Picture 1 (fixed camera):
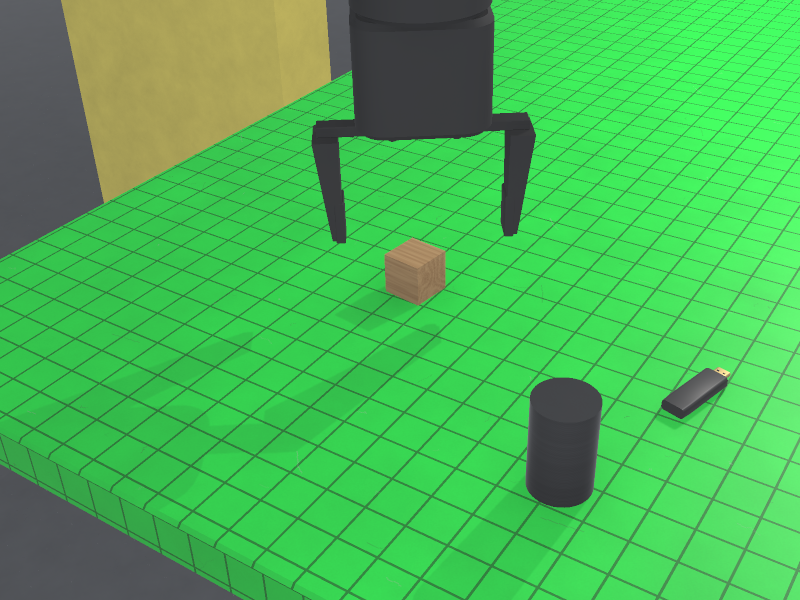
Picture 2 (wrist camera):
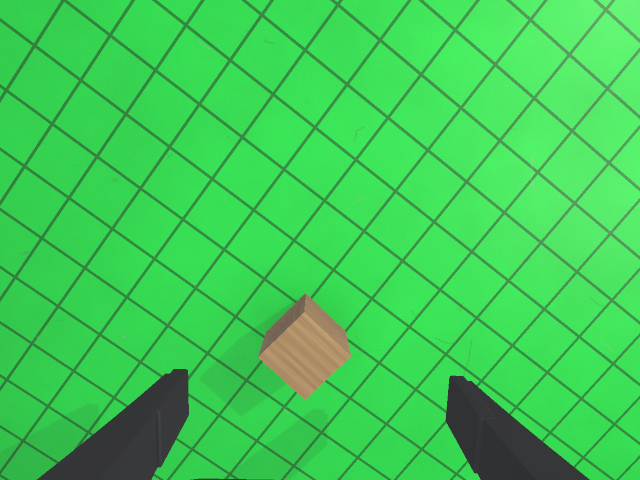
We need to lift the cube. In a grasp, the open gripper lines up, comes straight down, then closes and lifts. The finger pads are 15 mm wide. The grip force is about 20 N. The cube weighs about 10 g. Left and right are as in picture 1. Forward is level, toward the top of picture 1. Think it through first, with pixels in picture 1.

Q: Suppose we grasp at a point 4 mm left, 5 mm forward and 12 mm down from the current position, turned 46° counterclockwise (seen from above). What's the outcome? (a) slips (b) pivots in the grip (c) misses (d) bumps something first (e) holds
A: Open fingertips: (364, 277) and (465, 217)
Their height above the table: 31 mm
Way in: clear.
Between the pads: nothing. They close 5 mm short of it.
Answer: c
